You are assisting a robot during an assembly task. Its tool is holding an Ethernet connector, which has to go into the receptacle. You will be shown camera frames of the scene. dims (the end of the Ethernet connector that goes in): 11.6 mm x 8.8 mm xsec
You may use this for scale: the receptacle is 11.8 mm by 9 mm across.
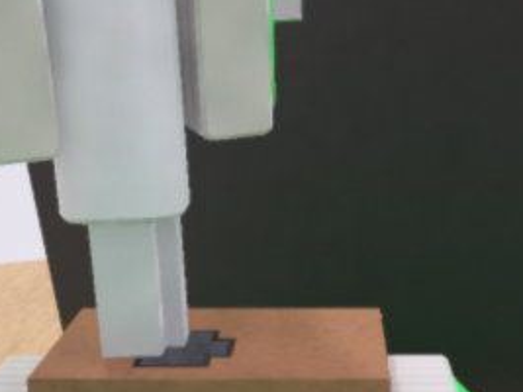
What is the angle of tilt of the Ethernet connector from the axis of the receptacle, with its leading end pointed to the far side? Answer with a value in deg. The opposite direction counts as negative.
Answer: -1
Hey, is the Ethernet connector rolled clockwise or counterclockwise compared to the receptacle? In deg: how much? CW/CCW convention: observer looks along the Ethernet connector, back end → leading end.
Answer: 3° counterclockwise
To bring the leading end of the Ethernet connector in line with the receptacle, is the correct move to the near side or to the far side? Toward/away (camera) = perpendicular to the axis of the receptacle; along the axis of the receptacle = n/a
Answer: Near side
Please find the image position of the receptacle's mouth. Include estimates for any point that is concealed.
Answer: (178, 347)
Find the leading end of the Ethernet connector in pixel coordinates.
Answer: (139, 342)
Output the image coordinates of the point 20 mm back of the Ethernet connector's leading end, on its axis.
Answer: (122, 165)
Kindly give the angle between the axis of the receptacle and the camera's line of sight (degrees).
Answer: 72
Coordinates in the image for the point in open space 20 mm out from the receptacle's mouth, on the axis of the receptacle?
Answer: (167, 170)
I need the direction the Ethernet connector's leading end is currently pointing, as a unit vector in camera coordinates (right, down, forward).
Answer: [0.02, 0.93, 0.38]
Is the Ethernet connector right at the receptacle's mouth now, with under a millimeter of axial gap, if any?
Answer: Yes
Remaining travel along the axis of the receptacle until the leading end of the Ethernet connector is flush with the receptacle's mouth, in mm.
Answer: 0 mm
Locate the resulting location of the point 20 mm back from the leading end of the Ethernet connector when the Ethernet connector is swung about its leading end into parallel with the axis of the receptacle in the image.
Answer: (125, 166)
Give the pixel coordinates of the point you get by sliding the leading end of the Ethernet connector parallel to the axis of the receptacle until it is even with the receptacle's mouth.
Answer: (139, 345)
